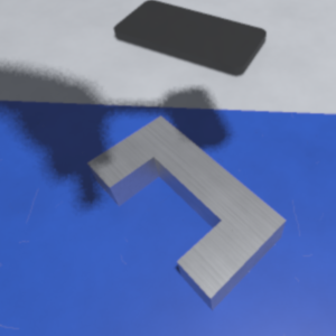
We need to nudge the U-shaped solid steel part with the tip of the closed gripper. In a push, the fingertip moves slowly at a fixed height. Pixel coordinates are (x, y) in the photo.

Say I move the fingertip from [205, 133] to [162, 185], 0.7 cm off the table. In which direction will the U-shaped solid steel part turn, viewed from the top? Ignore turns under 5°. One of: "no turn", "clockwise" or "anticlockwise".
anticlockwise
